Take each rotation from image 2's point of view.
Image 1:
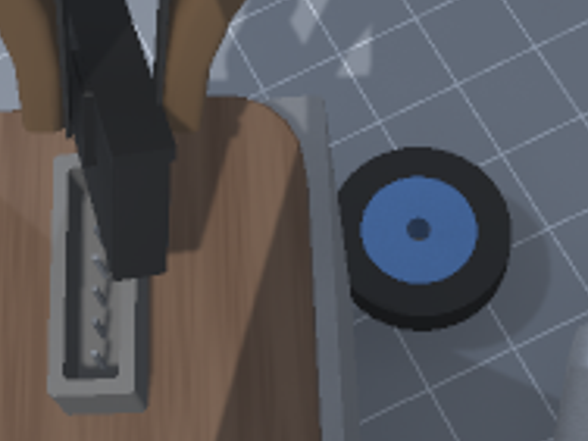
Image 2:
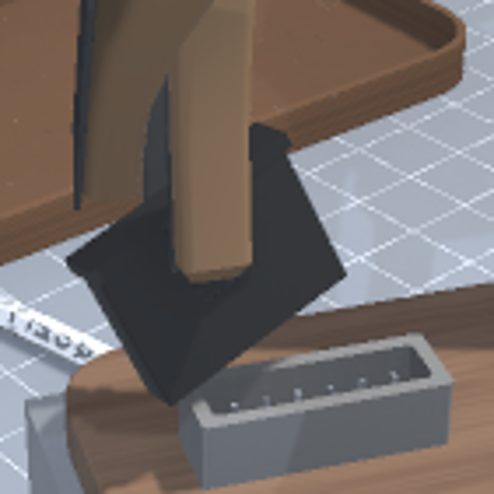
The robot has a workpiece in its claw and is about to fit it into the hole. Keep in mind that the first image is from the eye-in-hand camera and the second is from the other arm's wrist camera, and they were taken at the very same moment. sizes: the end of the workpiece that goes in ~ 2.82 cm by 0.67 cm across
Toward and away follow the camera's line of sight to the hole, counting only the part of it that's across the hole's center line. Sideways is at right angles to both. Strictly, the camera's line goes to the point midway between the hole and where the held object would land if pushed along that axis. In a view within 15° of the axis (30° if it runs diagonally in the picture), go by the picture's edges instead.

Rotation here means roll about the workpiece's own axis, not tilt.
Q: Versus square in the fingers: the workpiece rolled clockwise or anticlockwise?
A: anticlockwise

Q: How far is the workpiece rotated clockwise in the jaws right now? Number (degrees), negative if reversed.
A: -11.6
